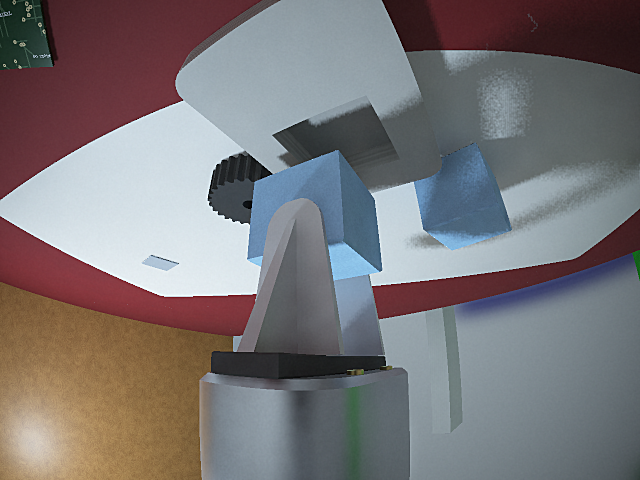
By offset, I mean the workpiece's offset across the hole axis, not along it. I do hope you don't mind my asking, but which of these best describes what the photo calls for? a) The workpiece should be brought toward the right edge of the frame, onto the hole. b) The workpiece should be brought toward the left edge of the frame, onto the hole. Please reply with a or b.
a
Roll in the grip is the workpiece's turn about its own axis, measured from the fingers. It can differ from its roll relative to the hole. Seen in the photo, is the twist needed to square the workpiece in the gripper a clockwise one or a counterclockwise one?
It's a clockwise twist.
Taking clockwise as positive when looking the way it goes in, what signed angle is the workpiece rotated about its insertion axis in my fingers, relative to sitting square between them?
-2°
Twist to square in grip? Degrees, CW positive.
+2°
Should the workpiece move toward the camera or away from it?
toward
